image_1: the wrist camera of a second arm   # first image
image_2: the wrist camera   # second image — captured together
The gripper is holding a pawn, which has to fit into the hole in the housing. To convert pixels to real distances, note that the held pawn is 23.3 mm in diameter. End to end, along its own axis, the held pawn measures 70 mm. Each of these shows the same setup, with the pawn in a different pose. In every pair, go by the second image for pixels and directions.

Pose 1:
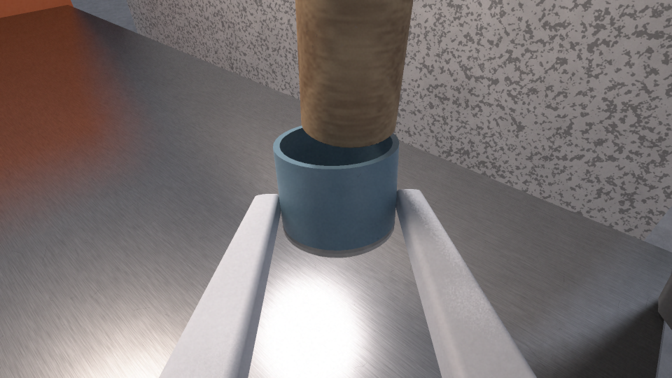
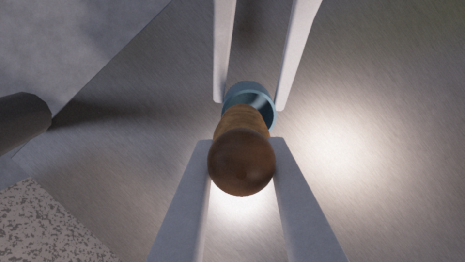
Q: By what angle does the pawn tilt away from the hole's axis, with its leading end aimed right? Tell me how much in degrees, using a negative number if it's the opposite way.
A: 0
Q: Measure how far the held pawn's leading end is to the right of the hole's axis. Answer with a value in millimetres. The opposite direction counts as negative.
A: -4.1
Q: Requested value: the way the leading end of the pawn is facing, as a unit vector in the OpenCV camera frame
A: [0.03, -0.19, 0.98]

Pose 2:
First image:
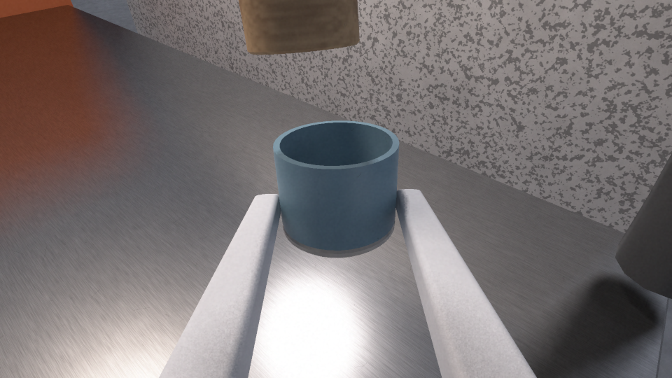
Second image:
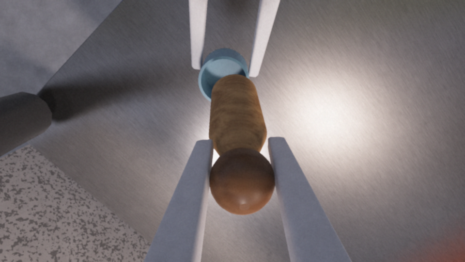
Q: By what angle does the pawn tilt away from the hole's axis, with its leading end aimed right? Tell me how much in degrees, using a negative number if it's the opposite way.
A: -3
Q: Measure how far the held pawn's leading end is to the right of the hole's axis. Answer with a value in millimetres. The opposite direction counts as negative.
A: 6.1
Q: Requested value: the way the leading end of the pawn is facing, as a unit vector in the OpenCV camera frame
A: [-0.05, -0.56, 0.83]

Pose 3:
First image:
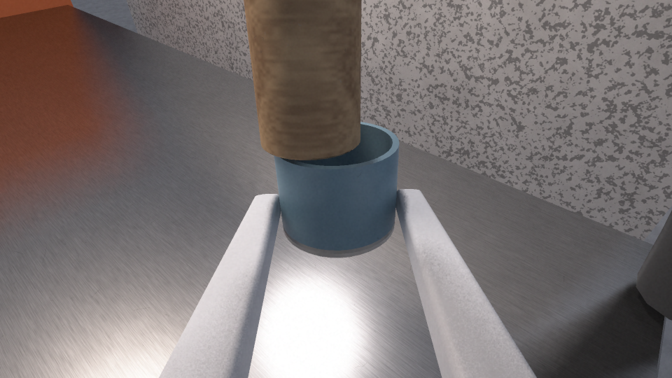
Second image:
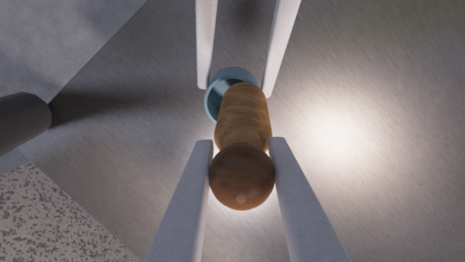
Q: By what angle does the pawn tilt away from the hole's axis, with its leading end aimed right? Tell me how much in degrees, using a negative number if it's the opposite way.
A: 1
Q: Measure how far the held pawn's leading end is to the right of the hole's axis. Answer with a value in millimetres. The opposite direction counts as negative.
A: 6.0
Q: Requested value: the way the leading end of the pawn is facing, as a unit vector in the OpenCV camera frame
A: [0.04, -0.46, 0.89]

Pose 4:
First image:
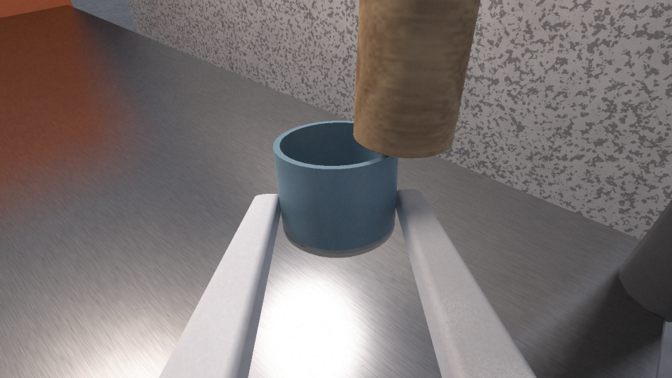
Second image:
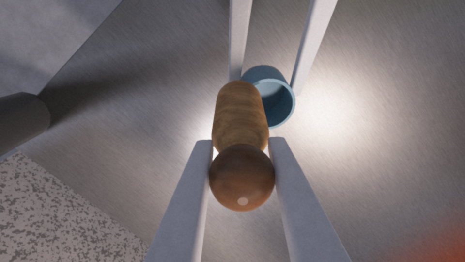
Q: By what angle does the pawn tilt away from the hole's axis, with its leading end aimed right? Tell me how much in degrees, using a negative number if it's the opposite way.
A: 2
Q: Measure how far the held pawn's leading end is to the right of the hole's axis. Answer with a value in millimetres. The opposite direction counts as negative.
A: -14.1
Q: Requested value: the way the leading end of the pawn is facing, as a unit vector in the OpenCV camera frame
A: [-0.01, -0.49, 0.87]

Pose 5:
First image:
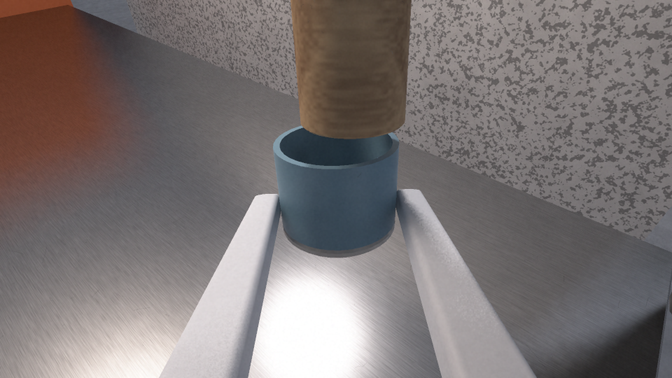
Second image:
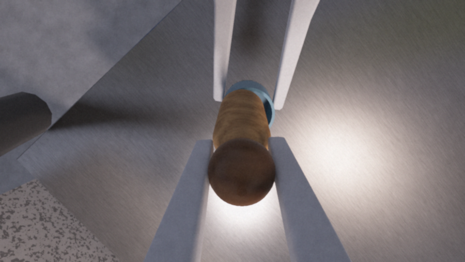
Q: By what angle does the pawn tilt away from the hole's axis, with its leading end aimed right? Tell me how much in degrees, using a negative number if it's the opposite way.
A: 0
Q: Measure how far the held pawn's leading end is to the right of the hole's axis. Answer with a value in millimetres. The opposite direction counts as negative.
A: -3.1
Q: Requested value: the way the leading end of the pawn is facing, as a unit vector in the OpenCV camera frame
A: [0.02, -0.38, 0.93]
